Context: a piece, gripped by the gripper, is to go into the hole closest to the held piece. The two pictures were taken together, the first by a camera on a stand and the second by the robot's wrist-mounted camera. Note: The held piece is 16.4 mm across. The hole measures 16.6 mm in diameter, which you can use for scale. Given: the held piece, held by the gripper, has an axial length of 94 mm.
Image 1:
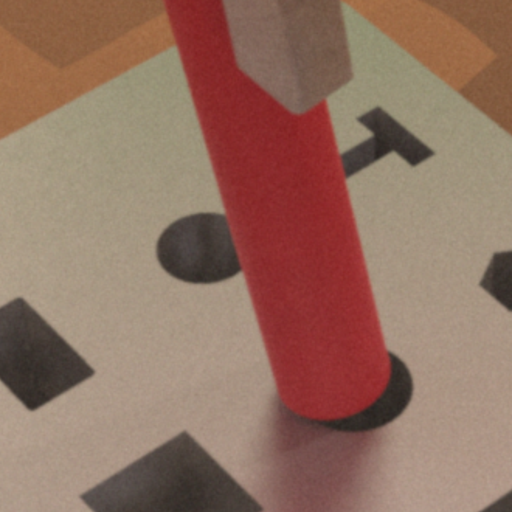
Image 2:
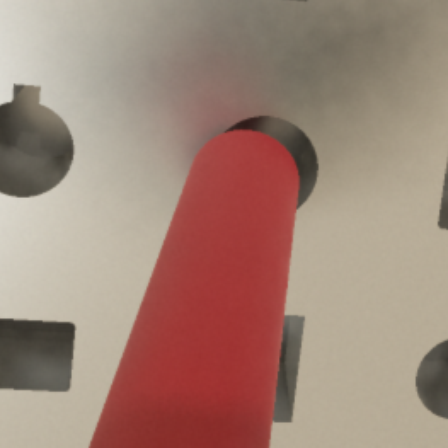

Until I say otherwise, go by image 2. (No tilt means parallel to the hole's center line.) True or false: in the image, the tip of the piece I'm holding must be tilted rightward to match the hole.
False
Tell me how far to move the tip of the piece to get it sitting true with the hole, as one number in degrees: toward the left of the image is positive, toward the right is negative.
7°
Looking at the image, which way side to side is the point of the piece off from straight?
Right
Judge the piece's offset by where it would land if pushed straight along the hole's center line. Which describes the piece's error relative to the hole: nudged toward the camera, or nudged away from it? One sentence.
It's nudged away from the camera.
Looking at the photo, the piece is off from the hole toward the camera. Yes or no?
No
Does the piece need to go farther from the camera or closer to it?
Closer to the camera, by 1.1 mm.
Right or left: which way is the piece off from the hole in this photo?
It's off to the left.
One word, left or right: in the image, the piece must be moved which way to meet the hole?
right
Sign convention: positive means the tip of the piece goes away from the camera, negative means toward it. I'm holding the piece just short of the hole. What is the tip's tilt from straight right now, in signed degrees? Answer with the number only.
-5
